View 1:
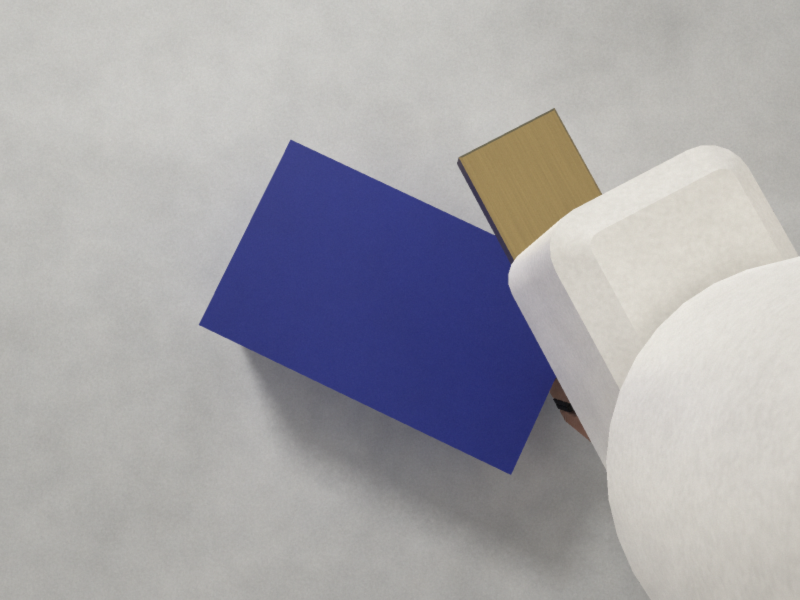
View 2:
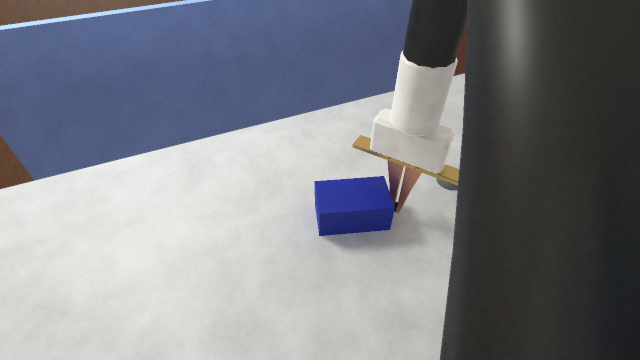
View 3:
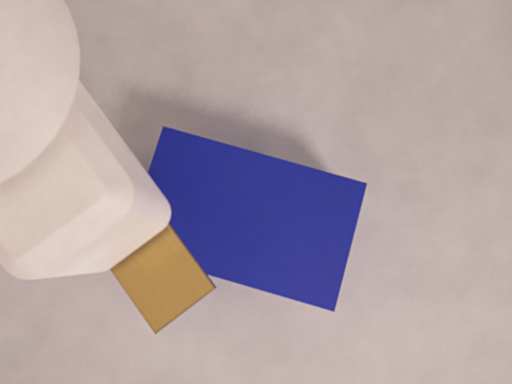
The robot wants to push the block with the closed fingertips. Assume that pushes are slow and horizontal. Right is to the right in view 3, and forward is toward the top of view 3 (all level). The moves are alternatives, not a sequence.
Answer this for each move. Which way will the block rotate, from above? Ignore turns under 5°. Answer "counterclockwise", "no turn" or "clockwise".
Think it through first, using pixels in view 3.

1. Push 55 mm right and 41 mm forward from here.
Center of mass: [247, 220]
Path: [140, 185] to [245, 108]
Looking along the push, its line passes 49 mm left of the center of mass.
Pushing on the left turns it clockwise.
Answer: clockwise

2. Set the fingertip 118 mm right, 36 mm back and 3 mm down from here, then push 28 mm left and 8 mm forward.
Center of mass: [247, 220]
Path: [367, 254] to [312, 238]
Looking along the push, its line passes 1 mm right of the center of mass.
That leaves almost no lever to turn it.
Answer: no turn
